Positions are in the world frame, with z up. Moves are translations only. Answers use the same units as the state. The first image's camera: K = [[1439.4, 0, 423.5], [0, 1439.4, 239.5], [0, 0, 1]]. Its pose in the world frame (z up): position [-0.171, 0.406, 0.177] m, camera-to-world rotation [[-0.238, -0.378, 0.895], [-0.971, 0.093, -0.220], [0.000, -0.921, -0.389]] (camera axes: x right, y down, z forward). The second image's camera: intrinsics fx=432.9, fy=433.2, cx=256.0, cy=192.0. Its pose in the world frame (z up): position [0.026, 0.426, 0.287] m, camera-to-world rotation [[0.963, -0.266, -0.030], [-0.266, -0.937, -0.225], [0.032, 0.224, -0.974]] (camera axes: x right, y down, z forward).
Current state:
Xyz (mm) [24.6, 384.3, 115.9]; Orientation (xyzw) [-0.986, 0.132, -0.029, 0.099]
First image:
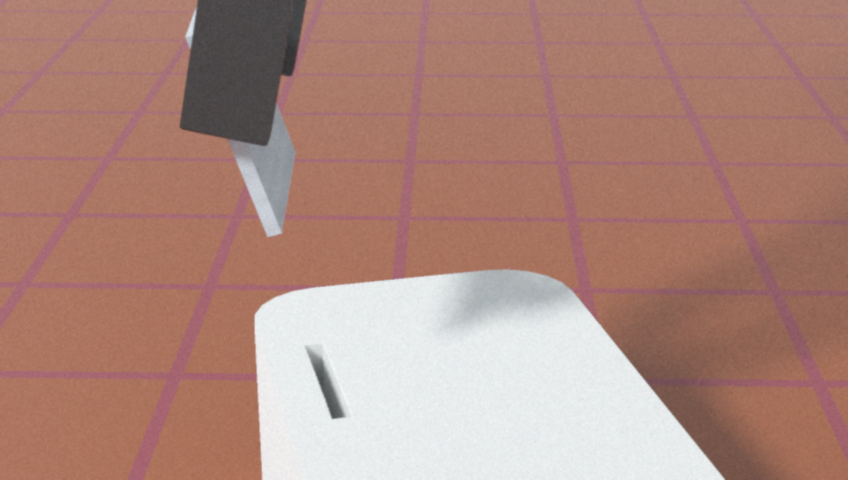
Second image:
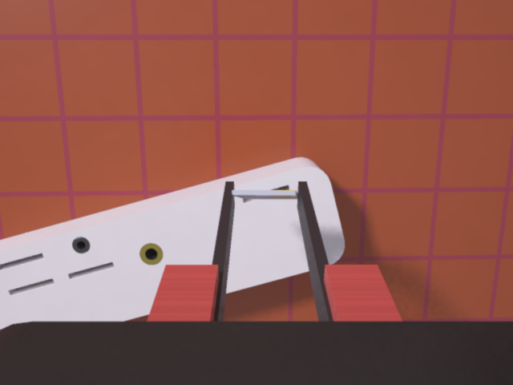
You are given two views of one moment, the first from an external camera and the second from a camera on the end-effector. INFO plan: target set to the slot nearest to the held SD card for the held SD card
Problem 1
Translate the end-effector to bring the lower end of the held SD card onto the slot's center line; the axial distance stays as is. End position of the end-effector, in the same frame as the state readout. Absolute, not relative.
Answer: [22.4, 378.8, 115.9]

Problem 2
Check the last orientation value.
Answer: [-0.986, 0.132, -0.029, 0.099]
